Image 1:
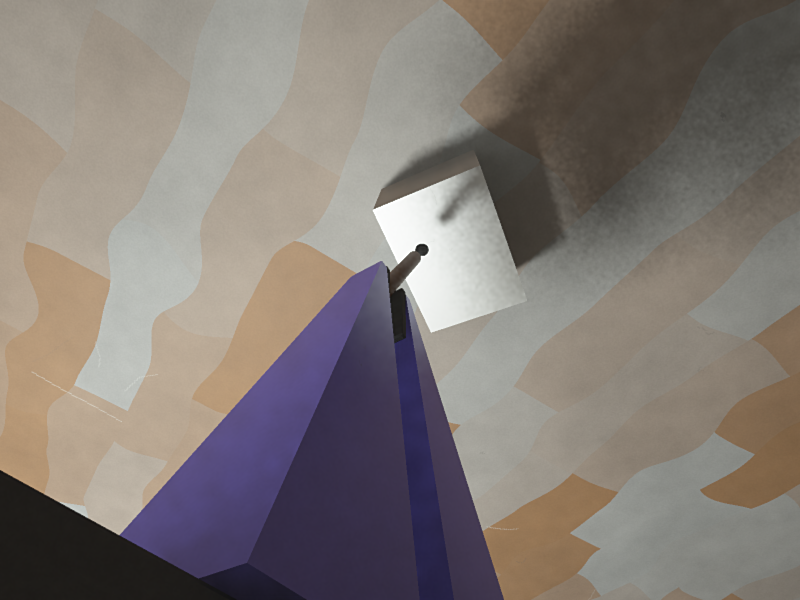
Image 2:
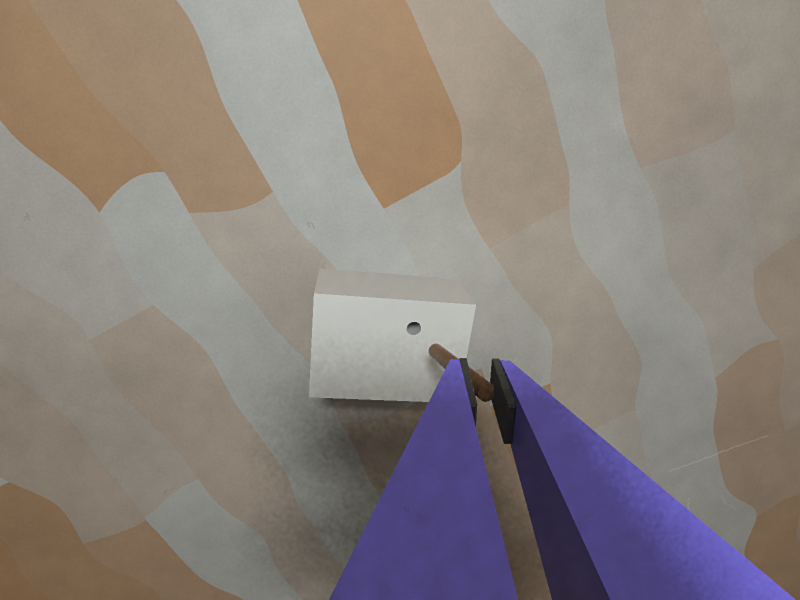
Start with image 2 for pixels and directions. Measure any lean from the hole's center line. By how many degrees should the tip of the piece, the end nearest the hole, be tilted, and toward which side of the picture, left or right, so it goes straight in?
13° to the right
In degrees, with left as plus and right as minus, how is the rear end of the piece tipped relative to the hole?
-13°
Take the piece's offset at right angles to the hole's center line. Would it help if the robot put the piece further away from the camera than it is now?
No
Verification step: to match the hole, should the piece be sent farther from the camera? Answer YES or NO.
NO
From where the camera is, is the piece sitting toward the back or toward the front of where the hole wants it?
back
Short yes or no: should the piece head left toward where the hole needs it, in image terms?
Yes
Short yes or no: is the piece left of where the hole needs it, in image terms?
No
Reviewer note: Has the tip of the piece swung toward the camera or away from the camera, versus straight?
The tip has swung 5° away from the camera.
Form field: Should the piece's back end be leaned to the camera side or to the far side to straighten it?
The back end should be leaned 5° to the far side.
